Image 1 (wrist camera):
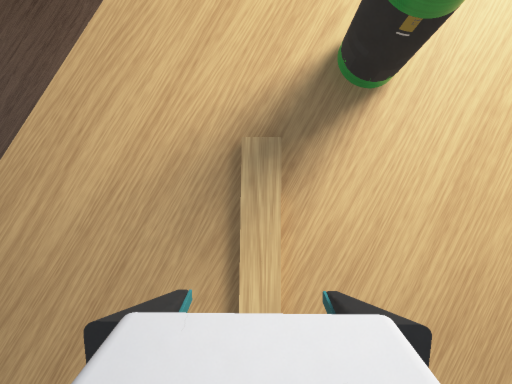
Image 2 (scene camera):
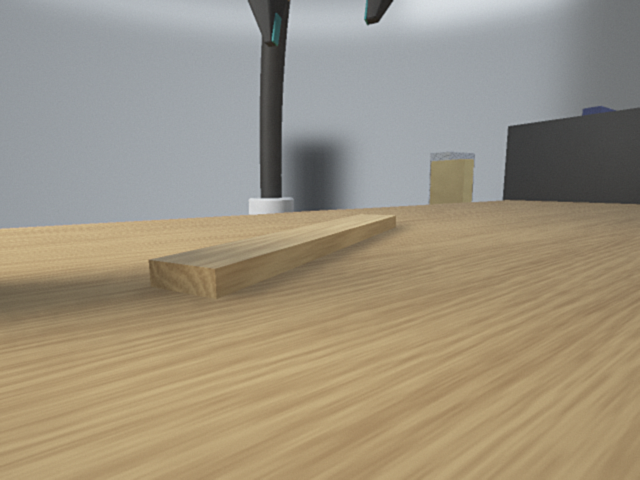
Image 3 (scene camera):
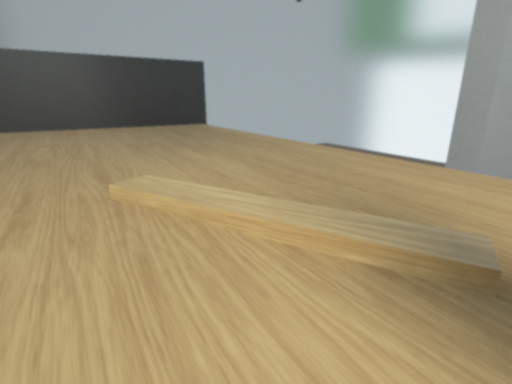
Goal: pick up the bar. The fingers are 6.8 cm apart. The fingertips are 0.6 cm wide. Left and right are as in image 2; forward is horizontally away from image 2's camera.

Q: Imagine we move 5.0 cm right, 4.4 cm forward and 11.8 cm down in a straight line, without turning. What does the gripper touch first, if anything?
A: Nothing
